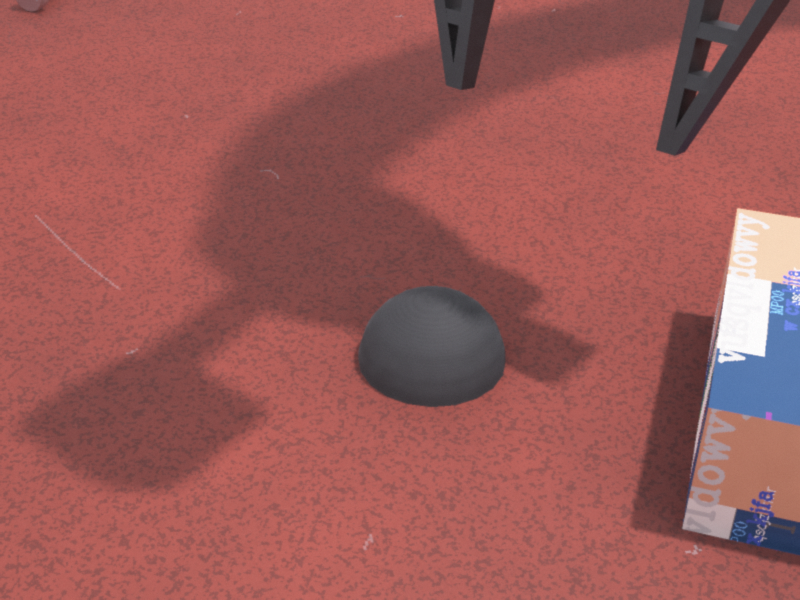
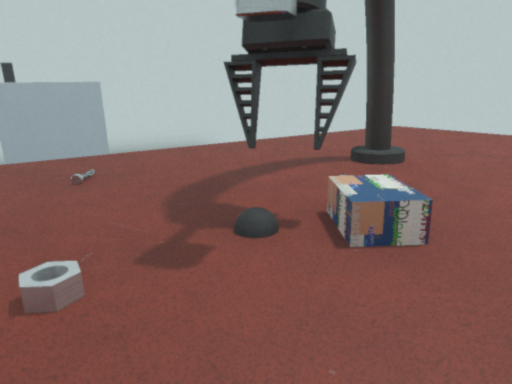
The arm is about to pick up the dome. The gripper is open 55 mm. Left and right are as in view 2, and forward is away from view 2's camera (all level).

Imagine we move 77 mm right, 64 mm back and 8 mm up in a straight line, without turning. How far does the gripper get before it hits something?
All the way
